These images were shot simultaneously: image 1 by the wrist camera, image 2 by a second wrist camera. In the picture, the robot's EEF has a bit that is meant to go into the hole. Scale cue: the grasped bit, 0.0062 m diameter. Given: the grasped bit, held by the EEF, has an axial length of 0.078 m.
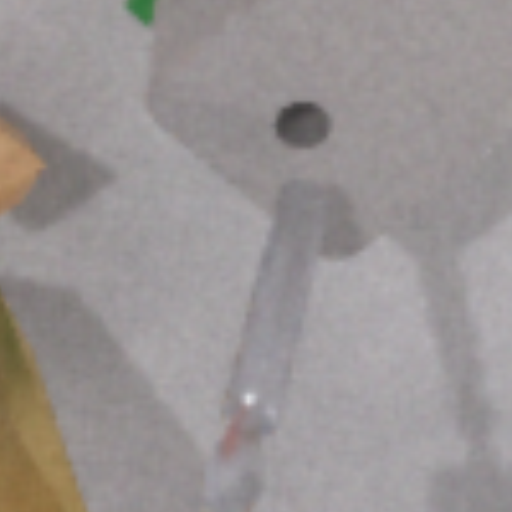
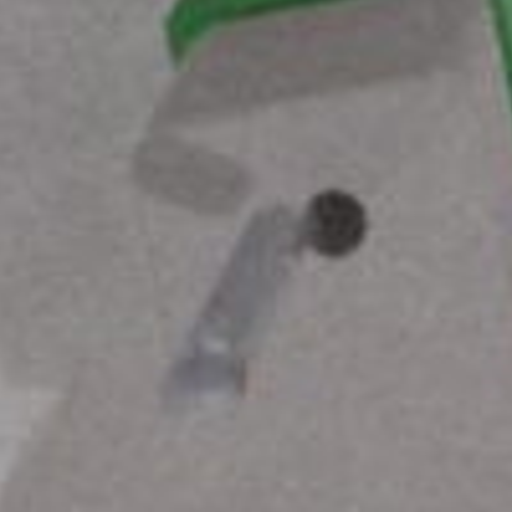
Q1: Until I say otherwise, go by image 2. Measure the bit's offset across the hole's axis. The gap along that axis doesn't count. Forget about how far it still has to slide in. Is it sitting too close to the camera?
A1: Yes
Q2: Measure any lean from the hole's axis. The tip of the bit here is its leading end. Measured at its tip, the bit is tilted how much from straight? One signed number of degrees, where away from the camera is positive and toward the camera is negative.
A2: +13°
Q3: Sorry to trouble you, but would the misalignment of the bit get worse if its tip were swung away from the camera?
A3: Yes
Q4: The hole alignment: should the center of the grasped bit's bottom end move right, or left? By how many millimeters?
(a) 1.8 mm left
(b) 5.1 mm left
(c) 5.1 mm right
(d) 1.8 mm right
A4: c
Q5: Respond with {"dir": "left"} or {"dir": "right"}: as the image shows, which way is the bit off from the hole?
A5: {"dir": "left"}
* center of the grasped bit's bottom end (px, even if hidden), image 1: (304, 195)
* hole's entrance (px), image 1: (302, 124)
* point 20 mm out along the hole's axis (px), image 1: (309, 223)
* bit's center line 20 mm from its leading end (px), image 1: (275, 315)
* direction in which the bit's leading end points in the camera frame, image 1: [0.24, -0.51, 0.82]
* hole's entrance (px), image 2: (333, 224)
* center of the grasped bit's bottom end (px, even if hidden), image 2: (277, 235)
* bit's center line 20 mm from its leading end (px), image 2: (240, 312)
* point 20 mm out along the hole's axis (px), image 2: (301, 350)
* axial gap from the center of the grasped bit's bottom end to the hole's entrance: 7.1 mm
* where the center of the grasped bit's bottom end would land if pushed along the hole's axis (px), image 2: (289, 195)
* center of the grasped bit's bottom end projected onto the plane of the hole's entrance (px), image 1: (302, 161)
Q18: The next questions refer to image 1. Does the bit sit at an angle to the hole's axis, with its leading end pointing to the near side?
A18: yes
